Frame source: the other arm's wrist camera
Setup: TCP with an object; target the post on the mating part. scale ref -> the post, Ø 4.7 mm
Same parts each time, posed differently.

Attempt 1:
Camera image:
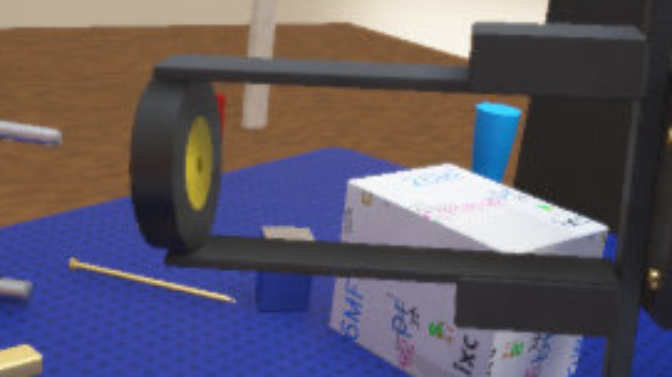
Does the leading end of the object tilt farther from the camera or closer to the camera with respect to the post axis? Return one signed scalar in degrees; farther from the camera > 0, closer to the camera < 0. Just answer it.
3
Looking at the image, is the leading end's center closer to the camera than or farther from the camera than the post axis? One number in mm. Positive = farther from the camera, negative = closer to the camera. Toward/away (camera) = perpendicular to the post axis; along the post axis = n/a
-6.0
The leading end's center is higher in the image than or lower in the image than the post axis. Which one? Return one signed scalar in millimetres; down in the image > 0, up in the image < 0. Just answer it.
1.7
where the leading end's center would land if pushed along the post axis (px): (50, 144)

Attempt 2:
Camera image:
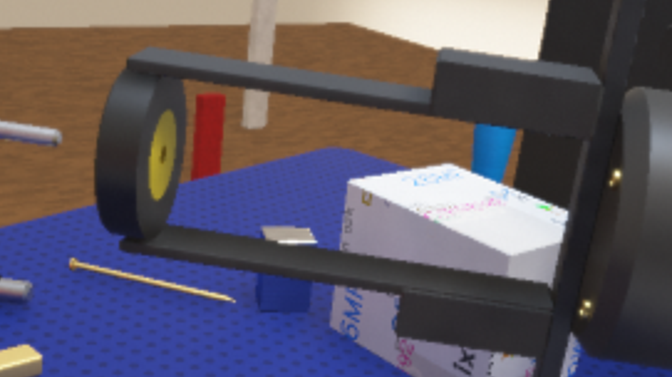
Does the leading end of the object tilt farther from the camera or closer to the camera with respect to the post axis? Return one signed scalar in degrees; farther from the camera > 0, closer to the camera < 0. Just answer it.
0
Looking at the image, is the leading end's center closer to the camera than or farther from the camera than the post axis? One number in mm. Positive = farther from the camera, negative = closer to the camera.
0.0
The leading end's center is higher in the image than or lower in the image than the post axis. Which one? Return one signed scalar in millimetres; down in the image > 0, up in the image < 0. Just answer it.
0.0
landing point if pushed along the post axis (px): (59, 139)

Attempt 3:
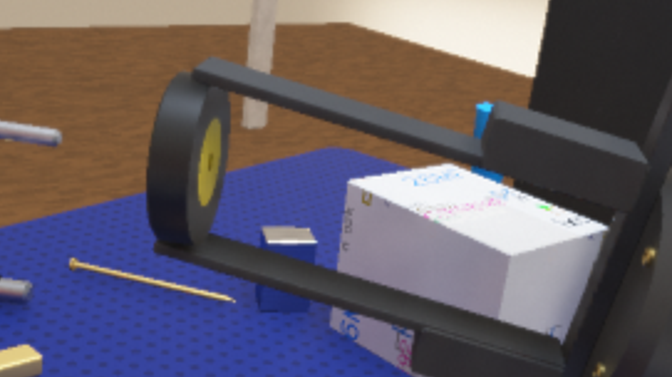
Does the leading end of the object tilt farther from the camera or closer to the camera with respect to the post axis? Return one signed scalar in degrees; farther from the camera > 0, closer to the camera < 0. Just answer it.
0
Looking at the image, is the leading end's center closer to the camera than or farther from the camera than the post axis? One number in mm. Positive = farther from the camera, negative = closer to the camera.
3.7
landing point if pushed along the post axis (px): (64, 139)

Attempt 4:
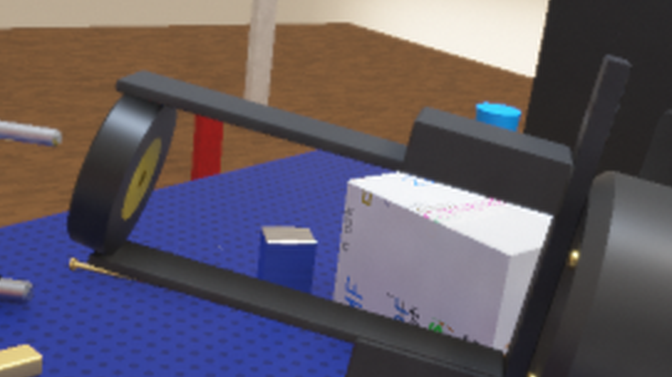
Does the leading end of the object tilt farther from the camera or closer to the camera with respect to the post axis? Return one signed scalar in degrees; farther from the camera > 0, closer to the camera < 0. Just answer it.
-4
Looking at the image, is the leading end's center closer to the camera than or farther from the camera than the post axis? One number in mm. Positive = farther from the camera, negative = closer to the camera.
4.9
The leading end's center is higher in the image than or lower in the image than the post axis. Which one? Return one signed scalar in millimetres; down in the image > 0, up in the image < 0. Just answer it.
4.5
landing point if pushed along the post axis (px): (63, 156)

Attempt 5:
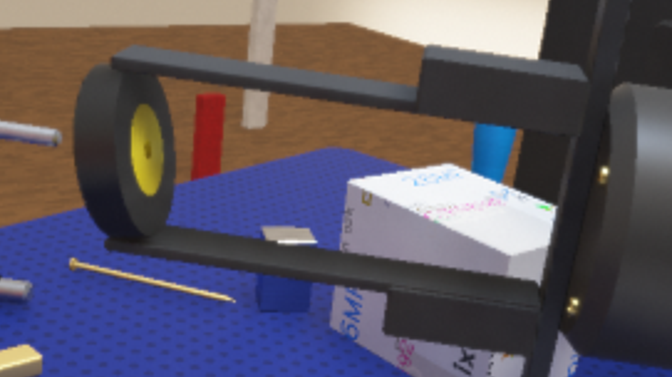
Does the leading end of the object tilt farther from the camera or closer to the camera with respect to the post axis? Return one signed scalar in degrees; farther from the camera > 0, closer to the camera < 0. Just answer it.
4
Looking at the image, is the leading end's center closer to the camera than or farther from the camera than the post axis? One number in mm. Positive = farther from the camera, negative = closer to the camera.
-1.6
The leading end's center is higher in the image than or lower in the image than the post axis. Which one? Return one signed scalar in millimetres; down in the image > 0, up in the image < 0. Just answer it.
1.3
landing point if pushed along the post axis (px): (56, 143)

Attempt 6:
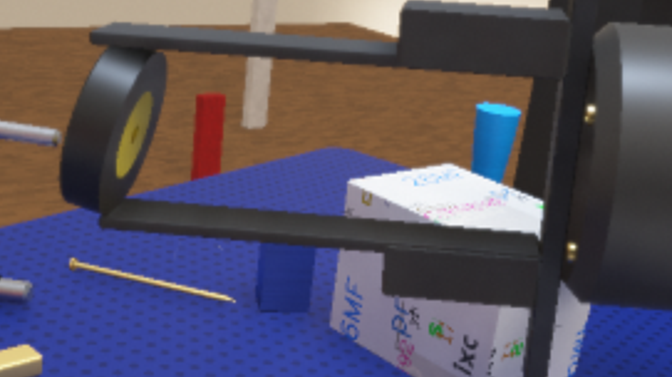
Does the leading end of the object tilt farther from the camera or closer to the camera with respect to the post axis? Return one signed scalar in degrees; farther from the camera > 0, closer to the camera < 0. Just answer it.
-3
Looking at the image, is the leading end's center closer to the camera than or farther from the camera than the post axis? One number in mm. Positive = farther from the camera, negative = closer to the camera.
-2.3
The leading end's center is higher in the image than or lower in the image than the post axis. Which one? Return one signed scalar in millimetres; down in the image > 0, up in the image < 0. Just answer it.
-6.2
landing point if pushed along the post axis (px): (59, 115)

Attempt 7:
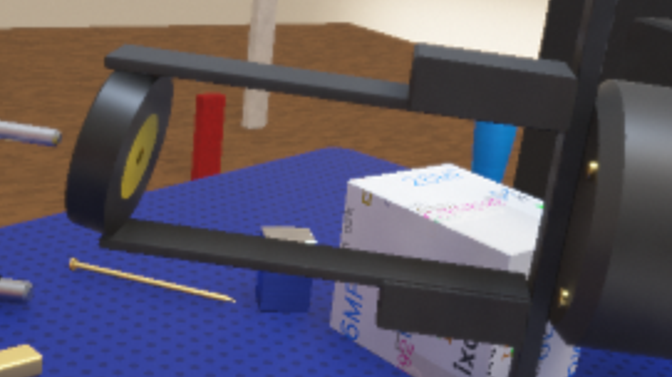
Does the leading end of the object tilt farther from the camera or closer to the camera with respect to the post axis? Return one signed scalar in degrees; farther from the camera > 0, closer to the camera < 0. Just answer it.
-3
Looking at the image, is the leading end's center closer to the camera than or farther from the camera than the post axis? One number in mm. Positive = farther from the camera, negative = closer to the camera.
-0.6
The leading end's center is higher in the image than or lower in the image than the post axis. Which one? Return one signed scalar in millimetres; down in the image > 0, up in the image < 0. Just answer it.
-0.9
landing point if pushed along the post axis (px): (59, 135)

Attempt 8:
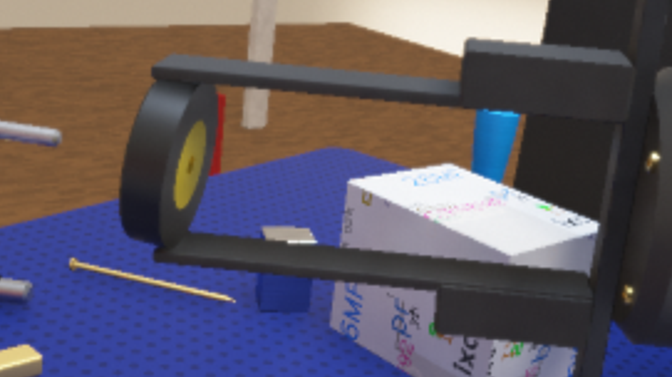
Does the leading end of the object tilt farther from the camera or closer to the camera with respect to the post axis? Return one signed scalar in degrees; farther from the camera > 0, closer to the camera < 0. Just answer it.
1
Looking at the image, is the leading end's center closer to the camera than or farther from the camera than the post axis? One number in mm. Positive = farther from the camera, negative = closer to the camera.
-1.8
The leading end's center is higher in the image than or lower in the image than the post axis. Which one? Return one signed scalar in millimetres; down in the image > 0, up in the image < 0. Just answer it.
0.5
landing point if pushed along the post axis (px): (56, 140)
